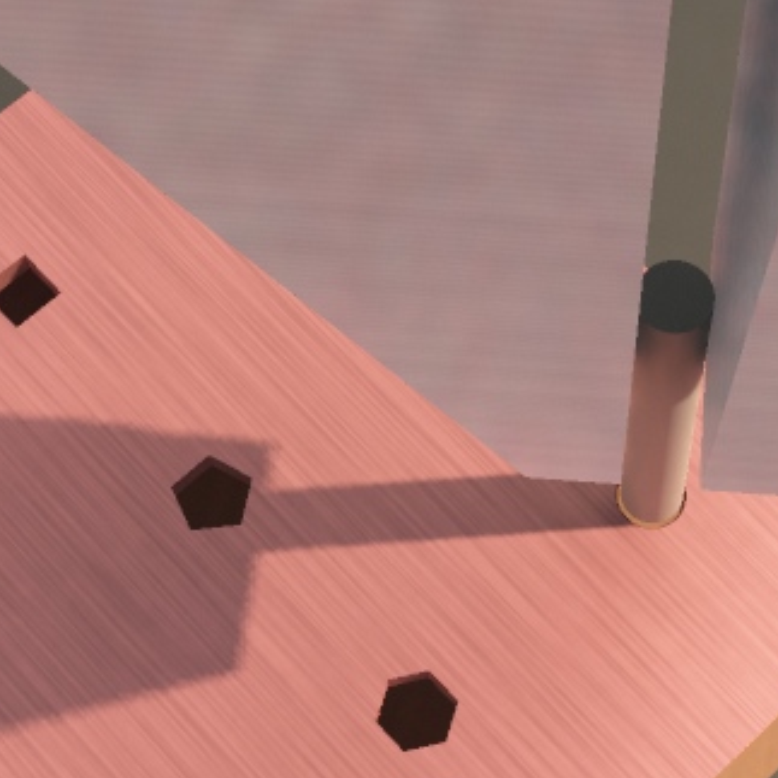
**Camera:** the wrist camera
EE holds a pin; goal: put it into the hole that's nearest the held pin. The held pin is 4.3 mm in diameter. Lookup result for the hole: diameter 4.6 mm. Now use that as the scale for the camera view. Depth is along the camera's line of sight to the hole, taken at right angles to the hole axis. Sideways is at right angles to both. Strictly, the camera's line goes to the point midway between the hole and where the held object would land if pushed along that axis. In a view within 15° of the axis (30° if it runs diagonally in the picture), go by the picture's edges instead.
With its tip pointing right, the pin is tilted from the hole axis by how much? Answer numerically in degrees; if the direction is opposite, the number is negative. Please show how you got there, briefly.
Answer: Tip at [651, 493]
30 mm back along its center line: [672, 316]
If it were straight, that would be at [721, 326]
The difference has a component of 49.5 px left
At about 18.31 px/mm, that's 49.5 / 18.31 = 2.7 mm
Its rear end leans asin(2.7 / 30) = 5° that way, so its tip points right
Answer: 5

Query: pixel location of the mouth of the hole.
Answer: [650, 494]

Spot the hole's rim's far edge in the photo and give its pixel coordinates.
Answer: [663, 465]

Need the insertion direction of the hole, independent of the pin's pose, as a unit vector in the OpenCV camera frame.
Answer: [-0.07, 0.33, 0.94]

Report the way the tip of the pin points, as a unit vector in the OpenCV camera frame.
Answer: [0.02, 0.35, 0.94]

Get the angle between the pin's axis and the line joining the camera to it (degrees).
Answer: 19°

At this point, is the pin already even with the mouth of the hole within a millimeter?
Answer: yes

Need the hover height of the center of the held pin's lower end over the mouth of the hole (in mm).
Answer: 0.3 mm

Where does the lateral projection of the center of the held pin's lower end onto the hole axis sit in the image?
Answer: [651, 493]

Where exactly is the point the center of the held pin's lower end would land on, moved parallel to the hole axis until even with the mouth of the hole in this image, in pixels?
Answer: [651, 494]
